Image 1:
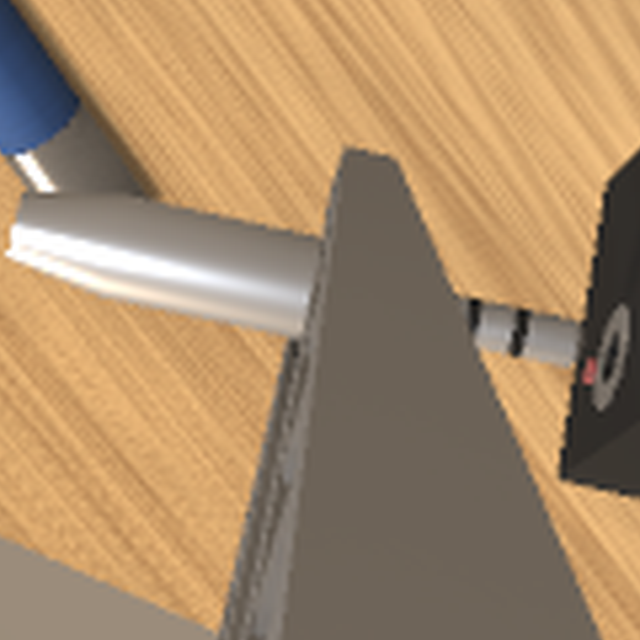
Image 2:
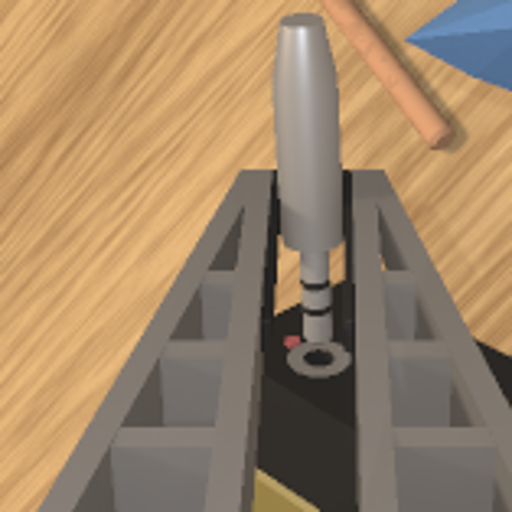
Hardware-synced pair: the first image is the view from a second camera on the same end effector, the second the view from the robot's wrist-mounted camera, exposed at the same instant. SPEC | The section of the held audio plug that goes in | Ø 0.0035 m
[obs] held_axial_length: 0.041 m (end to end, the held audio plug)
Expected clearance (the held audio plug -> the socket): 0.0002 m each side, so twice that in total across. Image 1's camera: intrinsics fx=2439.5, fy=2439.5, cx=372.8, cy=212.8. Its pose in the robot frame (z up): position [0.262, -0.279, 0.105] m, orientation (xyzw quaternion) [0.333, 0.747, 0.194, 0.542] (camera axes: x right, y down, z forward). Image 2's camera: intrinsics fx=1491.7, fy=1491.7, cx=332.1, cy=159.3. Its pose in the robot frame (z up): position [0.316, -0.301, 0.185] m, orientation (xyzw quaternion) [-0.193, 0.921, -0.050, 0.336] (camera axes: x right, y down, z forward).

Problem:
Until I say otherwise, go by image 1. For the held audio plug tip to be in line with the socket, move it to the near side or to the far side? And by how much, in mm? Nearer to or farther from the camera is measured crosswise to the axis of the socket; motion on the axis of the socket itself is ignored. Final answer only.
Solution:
0.7 mm to the near side
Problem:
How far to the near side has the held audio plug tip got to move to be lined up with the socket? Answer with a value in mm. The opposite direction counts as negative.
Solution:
0.7
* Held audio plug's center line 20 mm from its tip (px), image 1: (309, 287)
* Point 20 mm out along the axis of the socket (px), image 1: (343, 293)
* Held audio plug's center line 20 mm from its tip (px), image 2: (310, 192)
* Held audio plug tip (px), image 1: (579, 345)
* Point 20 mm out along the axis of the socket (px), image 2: (318, 215)
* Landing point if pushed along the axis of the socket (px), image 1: (610, 352)
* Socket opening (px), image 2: (319, 358)
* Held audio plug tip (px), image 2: (318, 338)
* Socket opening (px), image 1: (611, 357)
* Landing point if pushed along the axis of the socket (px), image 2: (318, 354)
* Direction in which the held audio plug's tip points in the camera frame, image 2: [0.04, 0.90, 0.43]
